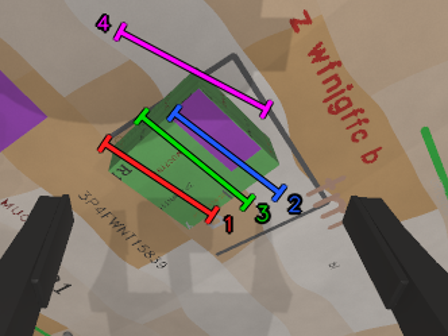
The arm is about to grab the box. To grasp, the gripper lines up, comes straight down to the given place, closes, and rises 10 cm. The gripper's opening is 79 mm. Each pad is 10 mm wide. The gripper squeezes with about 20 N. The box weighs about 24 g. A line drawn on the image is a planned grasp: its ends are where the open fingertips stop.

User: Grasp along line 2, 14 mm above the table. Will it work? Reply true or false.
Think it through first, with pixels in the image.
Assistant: Open fingertips: [174, 113] and [279, 192]
Way in: a finger hits the box at [165, 128].
Answer: false
